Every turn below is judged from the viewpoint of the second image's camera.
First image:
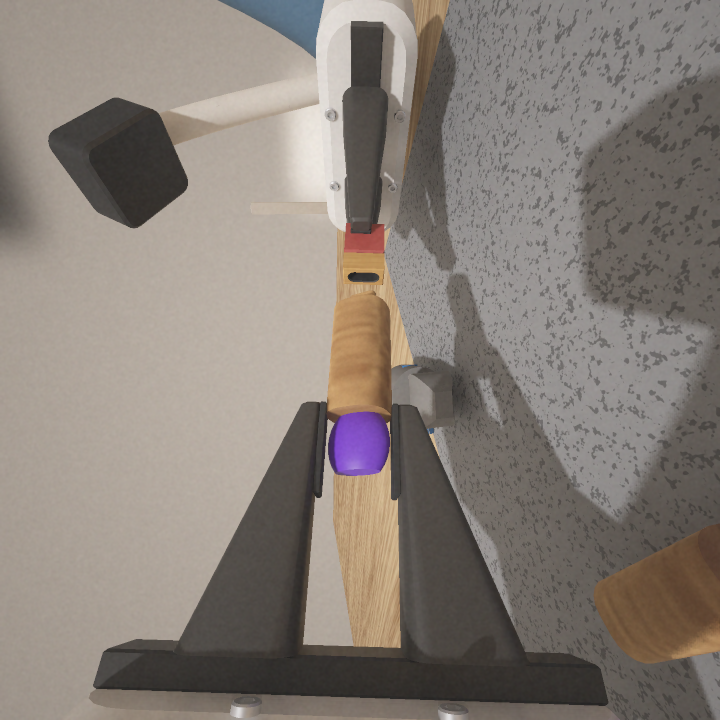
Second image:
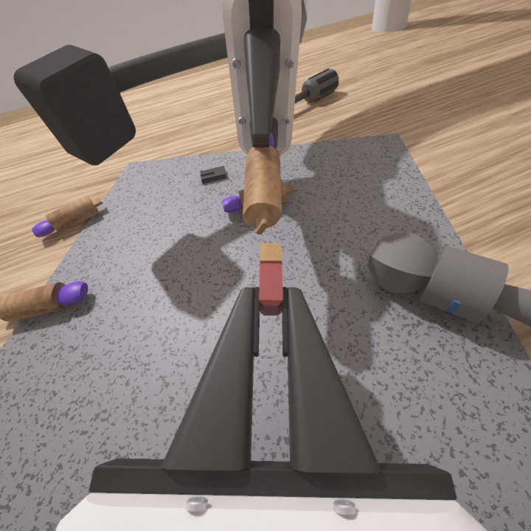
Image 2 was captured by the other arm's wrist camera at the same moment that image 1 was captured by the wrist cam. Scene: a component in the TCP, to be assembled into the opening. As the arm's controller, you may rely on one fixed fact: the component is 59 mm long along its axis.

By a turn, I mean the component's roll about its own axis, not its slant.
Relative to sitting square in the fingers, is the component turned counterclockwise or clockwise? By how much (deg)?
24.6° clockwise
